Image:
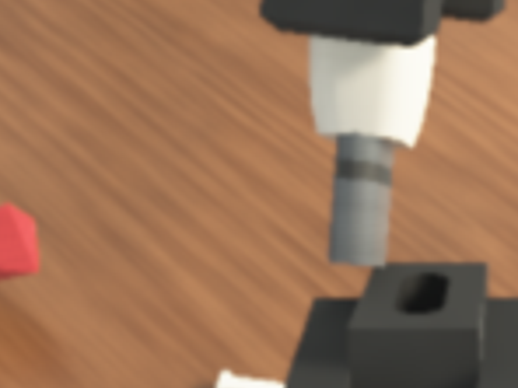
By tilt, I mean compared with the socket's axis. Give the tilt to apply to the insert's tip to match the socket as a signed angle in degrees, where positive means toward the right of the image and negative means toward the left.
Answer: +6°

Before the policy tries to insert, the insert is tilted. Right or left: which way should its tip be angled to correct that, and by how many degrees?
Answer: Right, 6 degrees

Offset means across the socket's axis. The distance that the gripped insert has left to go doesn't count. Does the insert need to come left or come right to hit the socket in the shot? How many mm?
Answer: Right, 6.8 mm

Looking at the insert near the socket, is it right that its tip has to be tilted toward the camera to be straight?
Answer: No

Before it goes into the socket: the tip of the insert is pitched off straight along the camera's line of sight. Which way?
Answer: Toward the lens

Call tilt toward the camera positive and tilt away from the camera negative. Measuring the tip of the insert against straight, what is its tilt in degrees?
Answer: +17°

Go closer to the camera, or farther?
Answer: Closer.

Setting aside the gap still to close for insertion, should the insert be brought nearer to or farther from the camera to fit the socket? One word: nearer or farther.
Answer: nearer
